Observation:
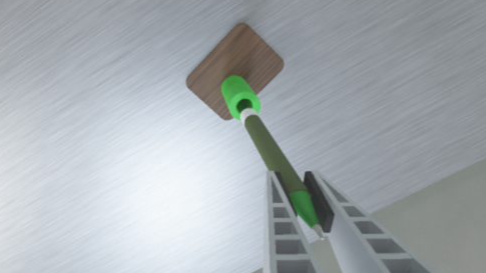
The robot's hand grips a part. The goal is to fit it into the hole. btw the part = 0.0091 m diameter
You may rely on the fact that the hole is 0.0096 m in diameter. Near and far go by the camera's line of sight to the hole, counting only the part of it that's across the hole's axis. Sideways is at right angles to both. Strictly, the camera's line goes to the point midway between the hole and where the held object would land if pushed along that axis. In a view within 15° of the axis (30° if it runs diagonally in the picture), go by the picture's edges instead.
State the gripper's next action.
Swing the part's rear end 8° towards the camera, pivoting on its leading end. Move the part 0.09 cm right and 0.16 cm towards the camera. Then guide it straight in.
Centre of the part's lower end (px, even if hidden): (248, 115)
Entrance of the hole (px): (245, 106)
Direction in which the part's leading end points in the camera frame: [-0.08, -0.40, 0.91]
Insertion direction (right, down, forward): [0.00, -0.30, 0.95]
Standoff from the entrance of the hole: 1.00 cm
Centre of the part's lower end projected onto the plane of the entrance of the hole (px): (245, 109)
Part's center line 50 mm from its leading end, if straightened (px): (269, 152)
